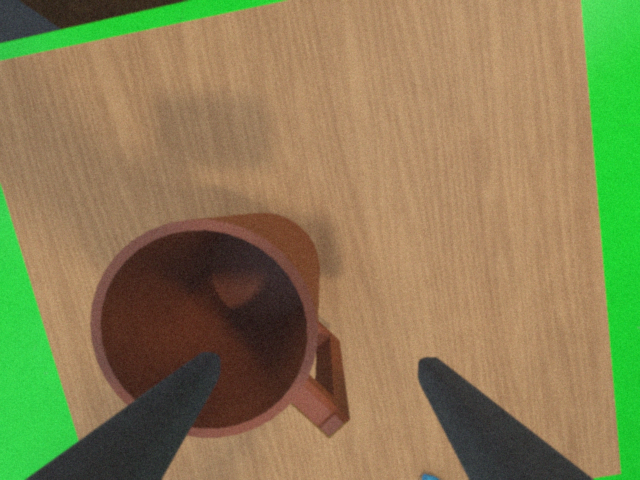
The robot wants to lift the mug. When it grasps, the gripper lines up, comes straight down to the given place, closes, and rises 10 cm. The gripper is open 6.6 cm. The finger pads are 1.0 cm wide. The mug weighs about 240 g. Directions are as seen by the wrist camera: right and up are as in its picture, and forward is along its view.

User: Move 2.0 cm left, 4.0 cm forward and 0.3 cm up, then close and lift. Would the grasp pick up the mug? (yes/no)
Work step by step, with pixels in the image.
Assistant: Open fingertips: (205, 323) and (346, 326)
Their height above the table: 6.8 cm
Way in: clear.
The fingers overlap it by 3.7 cm from their tips.
Width at the pads: 0.7 cm
Once gripped, the pads press on it about 5° from head-on.
Weight: about 240 g
Center of mass: (255, 294), 3.1 cm horizontally from the middle of where it's gripped
The pads can hold that.
Answer: yes
